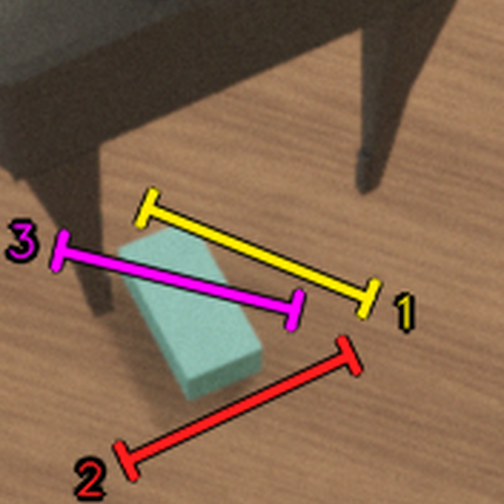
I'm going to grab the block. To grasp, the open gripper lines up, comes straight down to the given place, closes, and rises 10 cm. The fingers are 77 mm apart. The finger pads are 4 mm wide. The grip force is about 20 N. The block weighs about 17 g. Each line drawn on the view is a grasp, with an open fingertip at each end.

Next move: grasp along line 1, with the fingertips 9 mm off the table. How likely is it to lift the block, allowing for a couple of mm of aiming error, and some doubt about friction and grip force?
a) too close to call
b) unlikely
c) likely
b
